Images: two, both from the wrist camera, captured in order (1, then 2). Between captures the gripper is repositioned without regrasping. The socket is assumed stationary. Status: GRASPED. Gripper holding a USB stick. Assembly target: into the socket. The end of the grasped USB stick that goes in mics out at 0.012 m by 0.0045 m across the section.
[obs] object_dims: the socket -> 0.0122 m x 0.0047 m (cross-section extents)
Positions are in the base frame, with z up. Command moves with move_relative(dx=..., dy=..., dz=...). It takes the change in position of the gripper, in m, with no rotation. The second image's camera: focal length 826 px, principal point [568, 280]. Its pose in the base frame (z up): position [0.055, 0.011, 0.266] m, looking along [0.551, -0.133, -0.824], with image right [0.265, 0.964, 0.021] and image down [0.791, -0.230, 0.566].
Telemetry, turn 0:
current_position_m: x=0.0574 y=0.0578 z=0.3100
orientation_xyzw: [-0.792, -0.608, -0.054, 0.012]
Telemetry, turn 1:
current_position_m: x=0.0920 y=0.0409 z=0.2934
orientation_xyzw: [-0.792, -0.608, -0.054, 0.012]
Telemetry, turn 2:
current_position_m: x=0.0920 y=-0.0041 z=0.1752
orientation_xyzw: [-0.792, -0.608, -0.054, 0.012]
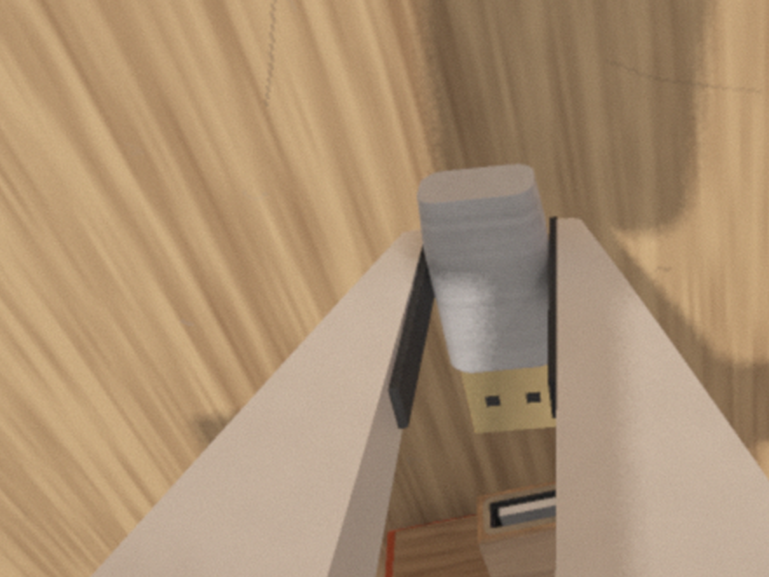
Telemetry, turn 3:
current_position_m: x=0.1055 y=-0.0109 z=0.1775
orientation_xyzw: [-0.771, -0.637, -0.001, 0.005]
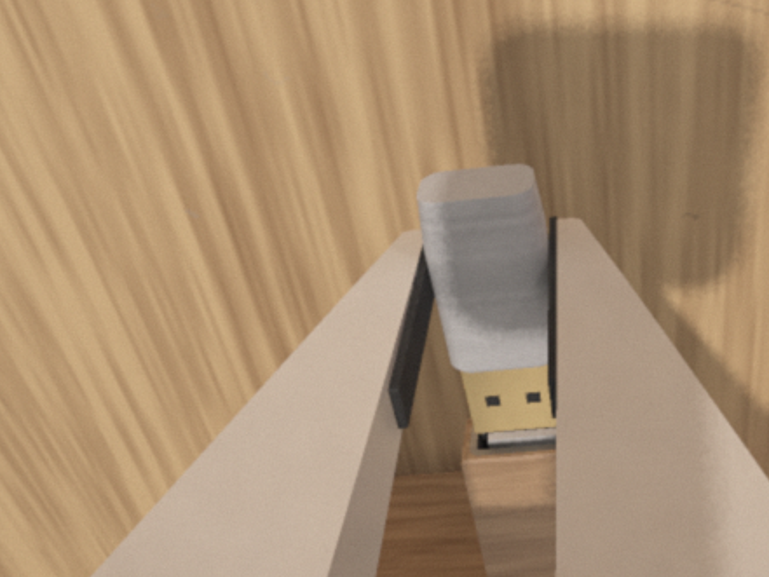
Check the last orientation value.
[-0.771, -0.637, -0.001, 0.005]

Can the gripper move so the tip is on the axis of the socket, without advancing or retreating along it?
move_relative(dx=0.0000, dy=-0.0001, dz=0.0000)
